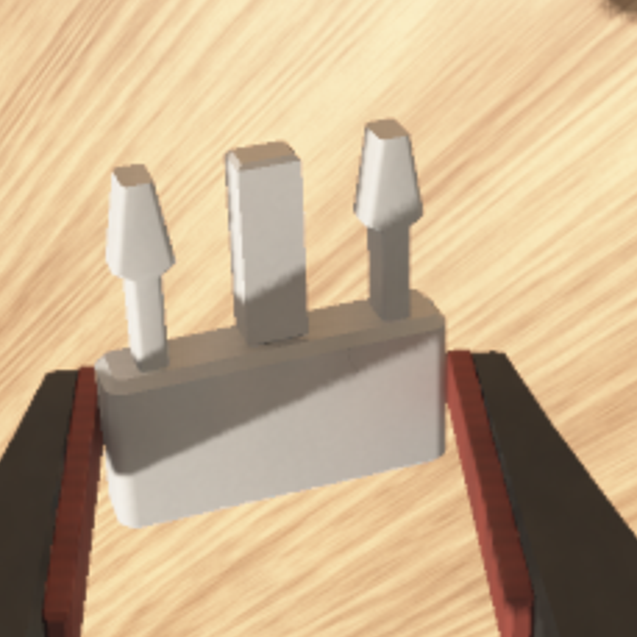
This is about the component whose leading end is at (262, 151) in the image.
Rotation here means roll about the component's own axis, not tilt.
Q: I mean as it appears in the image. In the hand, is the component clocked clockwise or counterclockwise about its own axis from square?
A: counterclockwise
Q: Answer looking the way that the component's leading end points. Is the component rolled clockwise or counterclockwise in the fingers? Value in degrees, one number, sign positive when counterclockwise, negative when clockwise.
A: -16.6
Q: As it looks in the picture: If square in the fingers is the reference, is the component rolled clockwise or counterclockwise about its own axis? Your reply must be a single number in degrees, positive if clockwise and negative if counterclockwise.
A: -16.6
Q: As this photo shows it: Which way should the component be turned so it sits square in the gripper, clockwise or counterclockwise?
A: clockwise
